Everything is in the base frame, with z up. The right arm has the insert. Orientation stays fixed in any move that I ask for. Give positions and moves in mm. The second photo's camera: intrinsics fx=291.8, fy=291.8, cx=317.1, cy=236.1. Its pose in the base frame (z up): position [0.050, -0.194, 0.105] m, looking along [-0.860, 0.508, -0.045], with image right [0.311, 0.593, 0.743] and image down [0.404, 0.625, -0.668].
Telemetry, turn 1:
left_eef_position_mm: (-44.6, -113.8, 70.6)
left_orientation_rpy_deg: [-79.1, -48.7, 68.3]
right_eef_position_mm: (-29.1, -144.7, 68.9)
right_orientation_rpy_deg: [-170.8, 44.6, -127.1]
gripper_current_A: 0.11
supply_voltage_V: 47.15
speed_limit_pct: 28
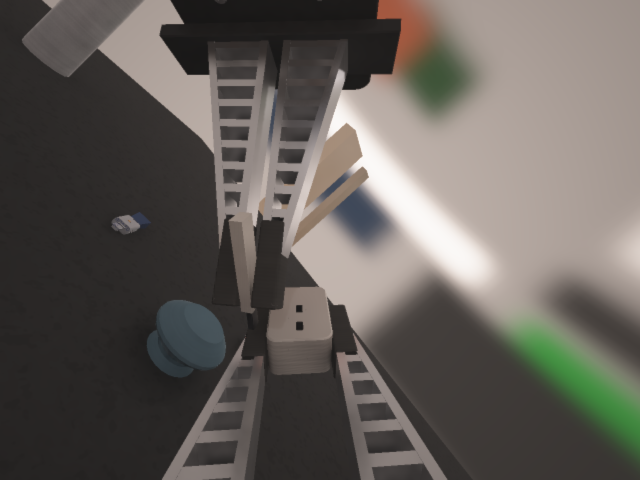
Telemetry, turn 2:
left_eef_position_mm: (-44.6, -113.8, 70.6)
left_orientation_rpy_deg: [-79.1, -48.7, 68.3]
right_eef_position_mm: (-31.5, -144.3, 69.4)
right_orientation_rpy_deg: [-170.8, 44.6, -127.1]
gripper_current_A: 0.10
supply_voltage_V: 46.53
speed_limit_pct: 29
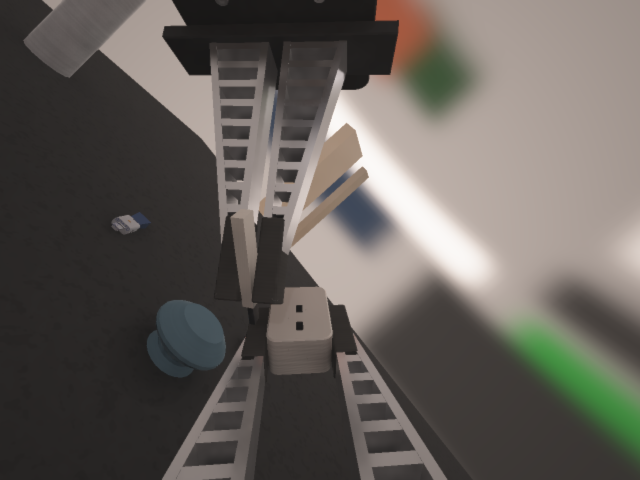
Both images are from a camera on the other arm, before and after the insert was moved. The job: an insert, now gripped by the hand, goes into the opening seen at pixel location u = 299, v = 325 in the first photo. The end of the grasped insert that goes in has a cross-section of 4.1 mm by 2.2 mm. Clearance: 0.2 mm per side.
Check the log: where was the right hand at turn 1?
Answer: (-29.1, -144.7, 68.9)
